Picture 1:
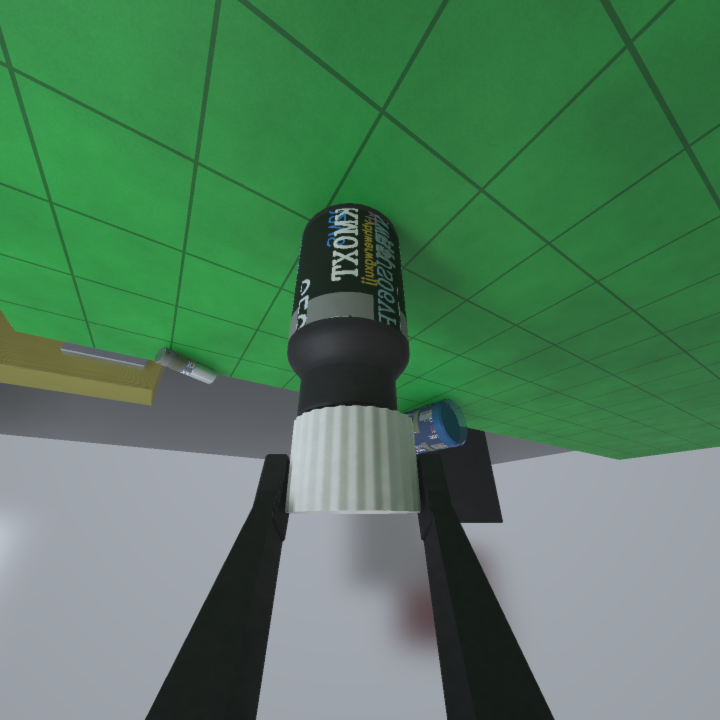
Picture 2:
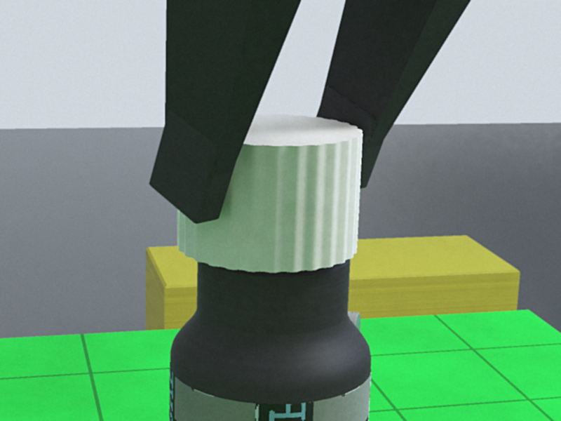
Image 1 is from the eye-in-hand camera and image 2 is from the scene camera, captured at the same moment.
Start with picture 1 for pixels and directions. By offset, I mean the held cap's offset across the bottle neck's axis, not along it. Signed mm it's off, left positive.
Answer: -2 mm
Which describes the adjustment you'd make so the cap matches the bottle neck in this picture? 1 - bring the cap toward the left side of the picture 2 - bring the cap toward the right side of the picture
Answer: 1
